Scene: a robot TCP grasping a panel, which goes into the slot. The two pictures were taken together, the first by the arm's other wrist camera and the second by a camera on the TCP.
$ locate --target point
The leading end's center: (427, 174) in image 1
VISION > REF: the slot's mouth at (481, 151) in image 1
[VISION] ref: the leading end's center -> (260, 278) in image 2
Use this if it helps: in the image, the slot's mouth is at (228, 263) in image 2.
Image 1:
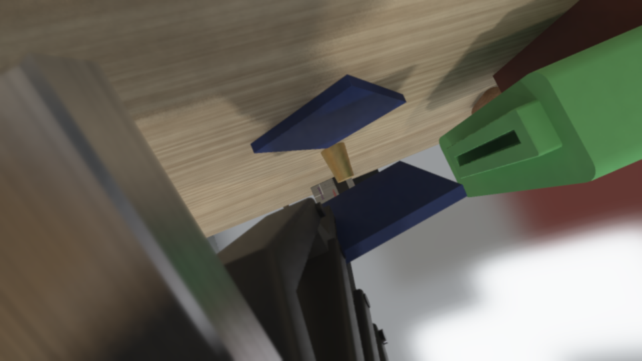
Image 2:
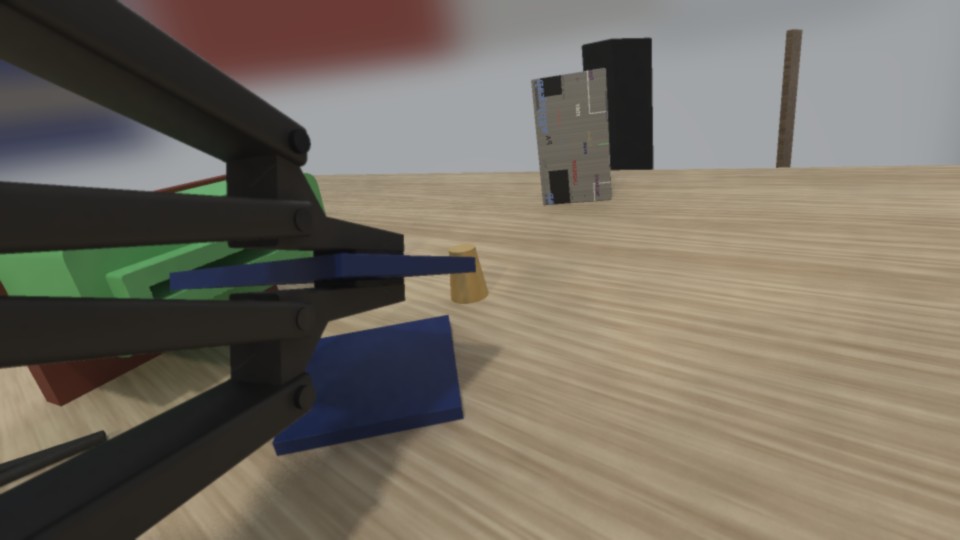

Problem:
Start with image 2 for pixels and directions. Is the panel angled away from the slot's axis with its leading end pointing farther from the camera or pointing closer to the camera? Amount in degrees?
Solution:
farther, 2°
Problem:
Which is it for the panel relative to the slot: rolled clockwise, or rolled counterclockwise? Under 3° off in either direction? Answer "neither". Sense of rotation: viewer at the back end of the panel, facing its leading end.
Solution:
clockwise
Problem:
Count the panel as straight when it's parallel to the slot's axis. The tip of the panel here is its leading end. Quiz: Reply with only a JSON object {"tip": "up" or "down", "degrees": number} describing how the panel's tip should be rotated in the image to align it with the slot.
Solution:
{"tip": "up", "degrees": 5}
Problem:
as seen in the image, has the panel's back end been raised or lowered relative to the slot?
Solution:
it's been raised.
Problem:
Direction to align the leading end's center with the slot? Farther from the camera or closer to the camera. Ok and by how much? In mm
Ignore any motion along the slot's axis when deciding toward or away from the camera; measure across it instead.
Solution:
farther, 10.3 mm
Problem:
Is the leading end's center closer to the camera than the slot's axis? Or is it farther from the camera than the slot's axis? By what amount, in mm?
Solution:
closer, 10.3 mm
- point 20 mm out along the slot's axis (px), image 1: (442, 168)
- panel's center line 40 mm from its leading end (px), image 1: (347, 218)
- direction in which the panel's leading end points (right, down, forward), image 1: [0.87, -0.49, 0.02]
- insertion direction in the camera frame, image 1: [0.92, -0.39, 0.01]
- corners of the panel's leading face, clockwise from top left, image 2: (168, 272), (326, 270), (327, 282), (169, 290)
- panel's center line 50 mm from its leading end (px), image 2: (374, 268)
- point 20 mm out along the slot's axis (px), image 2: (264, 265)
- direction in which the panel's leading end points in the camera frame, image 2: [-0.87, 0.06, 0.49]
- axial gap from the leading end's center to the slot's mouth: 31.9 mm
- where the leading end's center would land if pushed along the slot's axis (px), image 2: (201, 275)
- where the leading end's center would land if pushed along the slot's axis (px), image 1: (493, 146)
